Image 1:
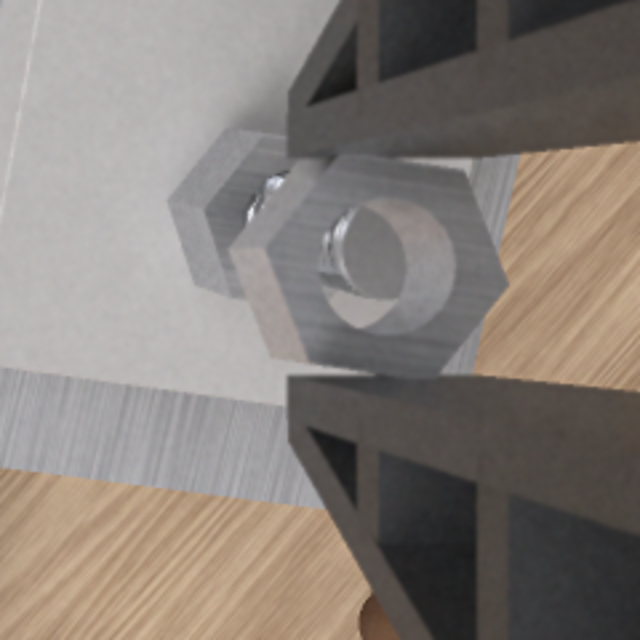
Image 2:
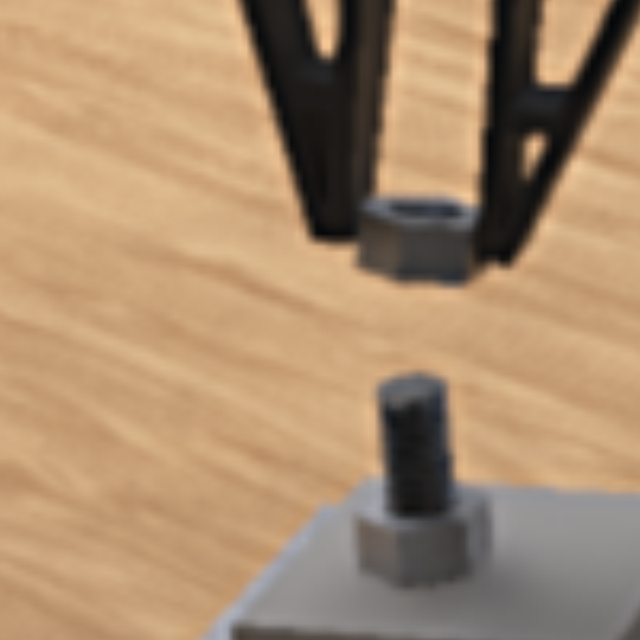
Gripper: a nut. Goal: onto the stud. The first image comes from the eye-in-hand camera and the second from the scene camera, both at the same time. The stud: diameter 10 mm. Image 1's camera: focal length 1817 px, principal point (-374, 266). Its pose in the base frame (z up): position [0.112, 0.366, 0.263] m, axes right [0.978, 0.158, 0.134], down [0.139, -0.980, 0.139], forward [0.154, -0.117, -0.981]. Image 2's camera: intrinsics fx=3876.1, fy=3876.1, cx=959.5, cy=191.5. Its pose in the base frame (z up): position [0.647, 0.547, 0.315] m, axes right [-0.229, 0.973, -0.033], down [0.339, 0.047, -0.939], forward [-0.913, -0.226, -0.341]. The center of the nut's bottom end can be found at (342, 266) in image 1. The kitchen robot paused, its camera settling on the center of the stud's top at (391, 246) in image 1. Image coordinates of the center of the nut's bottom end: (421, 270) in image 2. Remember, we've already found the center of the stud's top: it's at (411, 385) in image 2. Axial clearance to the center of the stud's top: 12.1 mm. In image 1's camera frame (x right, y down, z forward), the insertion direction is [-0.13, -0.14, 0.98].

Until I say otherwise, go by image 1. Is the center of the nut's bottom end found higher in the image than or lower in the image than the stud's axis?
lower
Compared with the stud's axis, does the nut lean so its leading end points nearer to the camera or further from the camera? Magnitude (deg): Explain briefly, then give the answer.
Leading end at (342, 266)
10 mm back along its center line: (395, 266)
If it were straight, that would be at (412, 285)
The difference has a component of 20.3 px nearer to the camera
At about 12.45 px/mm, that's 20.3 / 12.45 = 1.6 mm
Its tail end leans asin(1.6 / 10) = 9° that way, so its leading end points further from the camera
So: further, 9°
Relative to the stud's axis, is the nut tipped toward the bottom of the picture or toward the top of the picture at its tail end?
up
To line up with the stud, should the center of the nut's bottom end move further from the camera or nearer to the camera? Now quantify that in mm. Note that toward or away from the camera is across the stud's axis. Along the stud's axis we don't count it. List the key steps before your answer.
Image 1: leading end at (342, 266), stud at (391, 246)
Image 2: leading end at (421, 270), stud at (411, 385)
Let g be the gap along the axis, d the offset away from image 1's camera, and s the offset downward in image 1
s ≈ 2.6 mm
In image 1 it looks -3.1 mm out along the axis: 0.52 g + 0.85 d - 0.01 s = -3.1
In image 2 it looks 15.3 mm out along the axis: 0.93 g - 0.34 d + 0.18 s = 15.3
Solving: g = 12.0 mm, d = -10.9 mm
So: further, 10.9 mm
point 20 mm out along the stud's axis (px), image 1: (535, 279)
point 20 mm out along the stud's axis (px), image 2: (398, 245)
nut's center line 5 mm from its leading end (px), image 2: (424, 235)
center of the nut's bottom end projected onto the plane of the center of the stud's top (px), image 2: (428, 353)
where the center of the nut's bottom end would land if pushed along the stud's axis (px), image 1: (268, 247)
